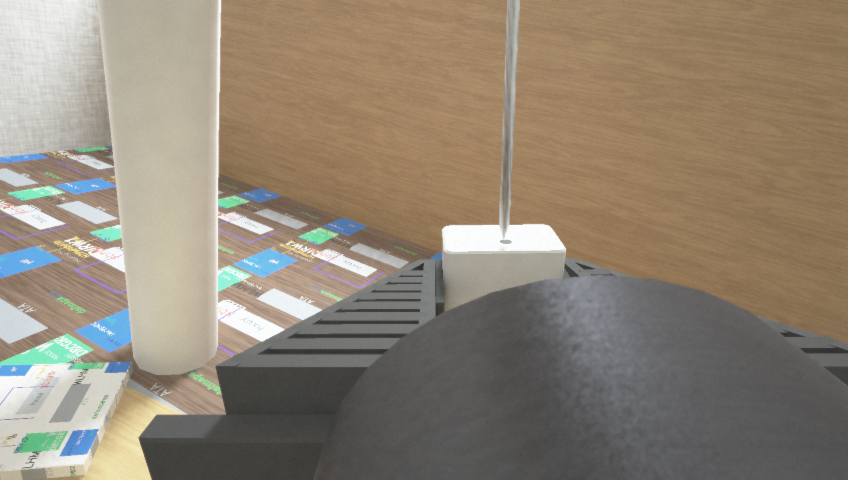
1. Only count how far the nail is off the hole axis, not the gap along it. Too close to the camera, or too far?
Too close.

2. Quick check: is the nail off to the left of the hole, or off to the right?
It's off to the left.

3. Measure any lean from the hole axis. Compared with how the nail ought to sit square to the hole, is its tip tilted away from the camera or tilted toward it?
Away from the camera

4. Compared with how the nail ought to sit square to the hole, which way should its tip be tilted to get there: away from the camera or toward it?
Toward it

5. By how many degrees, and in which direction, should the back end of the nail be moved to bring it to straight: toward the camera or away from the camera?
2°, away from the camera
